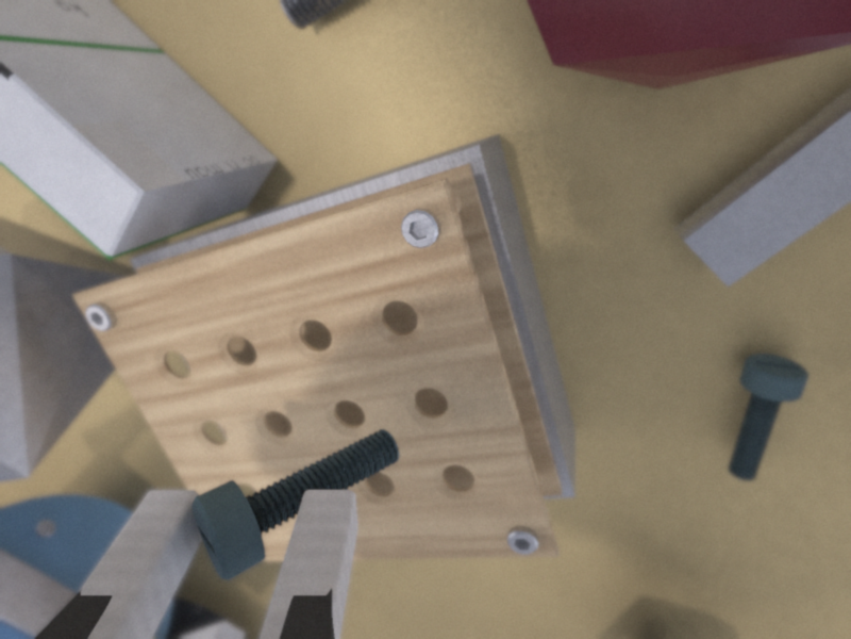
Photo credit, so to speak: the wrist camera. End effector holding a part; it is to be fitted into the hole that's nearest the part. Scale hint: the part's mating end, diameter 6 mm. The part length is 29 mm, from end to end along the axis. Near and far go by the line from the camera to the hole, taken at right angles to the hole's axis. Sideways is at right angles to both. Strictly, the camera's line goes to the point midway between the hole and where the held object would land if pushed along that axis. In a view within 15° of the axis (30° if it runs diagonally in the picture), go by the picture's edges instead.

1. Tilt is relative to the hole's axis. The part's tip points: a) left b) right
b
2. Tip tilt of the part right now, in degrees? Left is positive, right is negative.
-31.8°
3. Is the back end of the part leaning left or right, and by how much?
Left, 31.8°
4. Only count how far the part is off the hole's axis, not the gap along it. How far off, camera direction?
4 mm too far from the camera.
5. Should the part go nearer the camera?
Yes
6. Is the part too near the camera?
No
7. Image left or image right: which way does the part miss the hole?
Image left
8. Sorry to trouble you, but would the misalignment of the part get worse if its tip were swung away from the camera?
No
